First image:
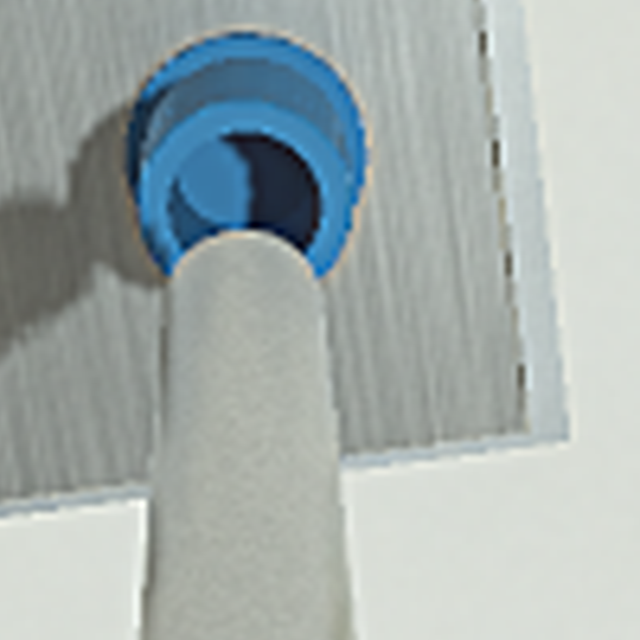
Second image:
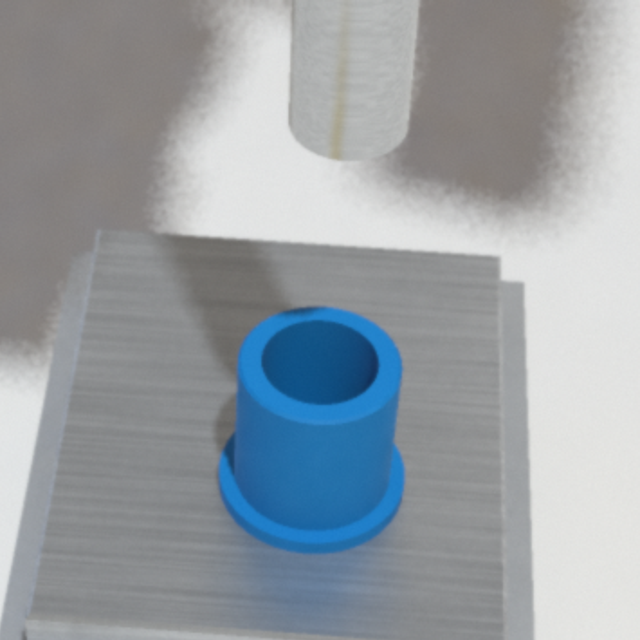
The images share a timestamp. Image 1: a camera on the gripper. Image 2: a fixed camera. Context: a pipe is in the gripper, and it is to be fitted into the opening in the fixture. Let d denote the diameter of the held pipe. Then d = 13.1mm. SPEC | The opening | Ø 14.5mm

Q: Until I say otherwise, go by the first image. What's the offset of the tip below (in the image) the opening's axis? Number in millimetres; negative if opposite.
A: -1.1
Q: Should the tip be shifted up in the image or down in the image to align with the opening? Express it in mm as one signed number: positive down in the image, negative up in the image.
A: 1.1
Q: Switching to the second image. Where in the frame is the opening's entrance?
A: (320, 361)
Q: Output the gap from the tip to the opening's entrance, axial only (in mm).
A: 37.4
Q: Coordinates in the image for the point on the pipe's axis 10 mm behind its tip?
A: (352, 47)
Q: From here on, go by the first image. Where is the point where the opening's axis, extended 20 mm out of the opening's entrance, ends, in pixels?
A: (244, 264)
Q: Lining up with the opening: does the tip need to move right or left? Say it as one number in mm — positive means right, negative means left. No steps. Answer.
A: 0.0
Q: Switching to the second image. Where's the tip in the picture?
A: (348, 122)
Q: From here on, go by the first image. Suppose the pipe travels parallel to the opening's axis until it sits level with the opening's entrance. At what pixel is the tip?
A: (245, 196)
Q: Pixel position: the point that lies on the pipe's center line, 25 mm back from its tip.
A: (244, 409)
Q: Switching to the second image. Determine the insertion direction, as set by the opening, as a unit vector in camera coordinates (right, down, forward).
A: [-0.01, 0.67, 0.74]
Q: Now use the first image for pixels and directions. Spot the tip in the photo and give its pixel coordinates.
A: (243, 308)
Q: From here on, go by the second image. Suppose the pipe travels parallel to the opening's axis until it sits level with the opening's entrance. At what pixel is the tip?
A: (328, 363)
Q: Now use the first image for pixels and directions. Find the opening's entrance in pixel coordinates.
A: (245, 207)
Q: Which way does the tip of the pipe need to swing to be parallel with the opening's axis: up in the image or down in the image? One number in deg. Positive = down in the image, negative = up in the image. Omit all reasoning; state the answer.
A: 1
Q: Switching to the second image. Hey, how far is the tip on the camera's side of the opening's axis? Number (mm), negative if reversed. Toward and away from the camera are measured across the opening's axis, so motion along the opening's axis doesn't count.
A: 0.1
